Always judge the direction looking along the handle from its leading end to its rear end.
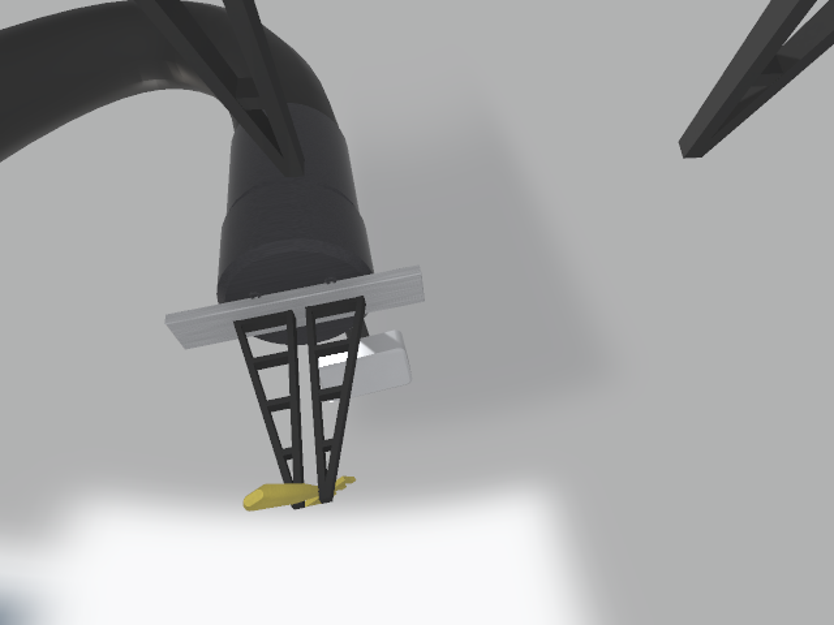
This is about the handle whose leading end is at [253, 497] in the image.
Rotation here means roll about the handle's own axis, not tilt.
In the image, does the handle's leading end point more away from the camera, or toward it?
toward
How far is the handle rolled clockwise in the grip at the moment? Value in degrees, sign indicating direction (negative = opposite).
-22
